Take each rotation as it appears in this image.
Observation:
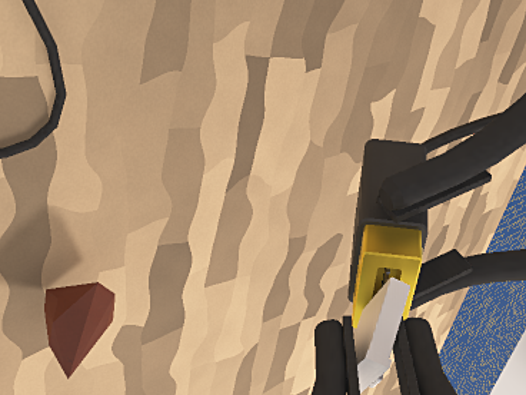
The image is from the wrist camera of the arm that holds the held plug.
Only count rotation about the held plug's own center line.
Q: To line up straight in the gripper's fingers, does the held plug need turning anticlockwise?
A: Yes
